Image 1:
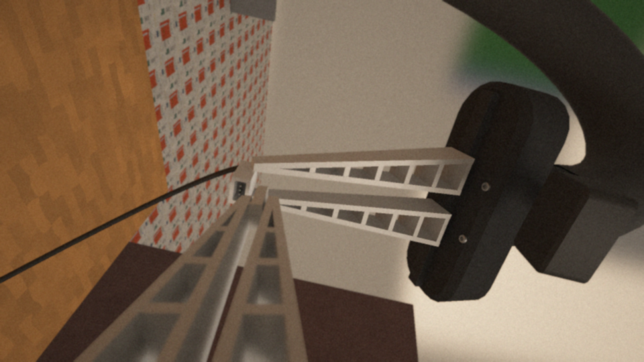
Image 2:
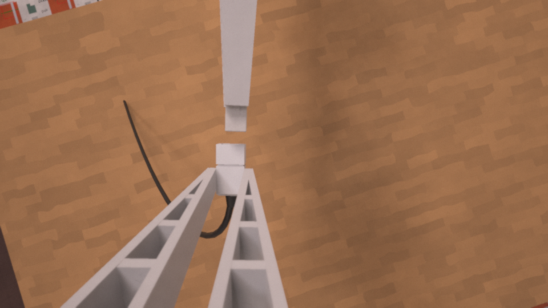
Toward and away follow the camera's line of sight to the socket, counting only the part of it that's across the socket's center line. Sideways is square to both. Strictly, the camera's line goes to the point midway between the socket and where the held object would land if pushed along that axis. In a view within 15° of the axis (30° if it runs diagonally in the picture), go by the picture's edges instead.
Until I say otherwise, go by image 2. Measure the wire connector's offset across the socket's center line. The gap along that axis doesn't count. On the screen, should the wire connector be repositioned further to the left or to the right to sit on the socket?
It should be repositioned further to the left.
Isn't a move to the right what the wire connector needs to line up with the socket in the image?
No
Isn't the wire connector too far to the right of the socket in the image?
Yes
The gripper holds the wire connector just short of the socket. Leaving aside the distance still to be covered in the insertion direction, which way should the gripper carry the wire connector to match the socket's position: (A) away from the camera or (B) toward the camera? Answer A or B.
A
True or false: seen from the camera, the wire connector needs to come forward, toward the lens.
False
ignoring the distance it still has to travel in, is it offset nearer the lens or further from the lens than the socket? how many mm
nearer the lens, 11 mm
